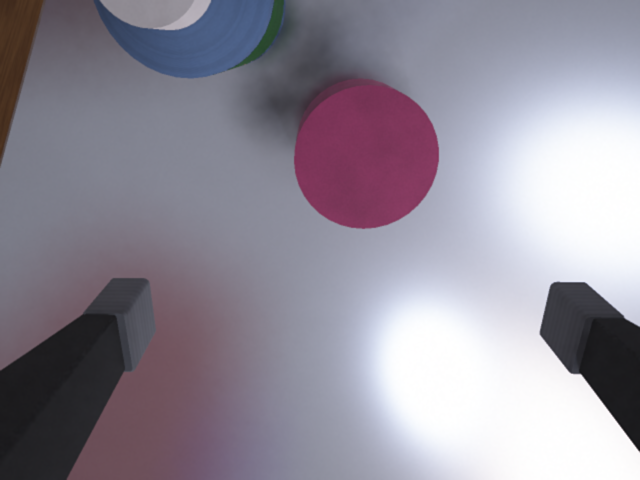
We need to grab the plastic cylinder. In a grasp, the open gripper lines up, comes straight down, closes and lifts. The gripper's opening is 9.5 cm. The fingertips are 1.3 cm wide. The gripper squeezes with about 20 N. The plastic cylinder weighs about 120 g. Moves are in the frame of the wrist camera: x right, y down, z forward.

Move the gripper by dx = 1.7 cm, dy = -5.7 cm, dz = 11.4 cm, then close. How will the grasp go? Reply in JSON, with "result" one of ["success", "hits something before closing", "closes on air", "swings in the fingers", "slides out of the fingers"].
{"result": "success"}

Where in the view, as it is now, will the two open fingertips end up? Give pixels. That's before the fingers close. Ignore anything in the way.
[272, 153] and [468, 156]
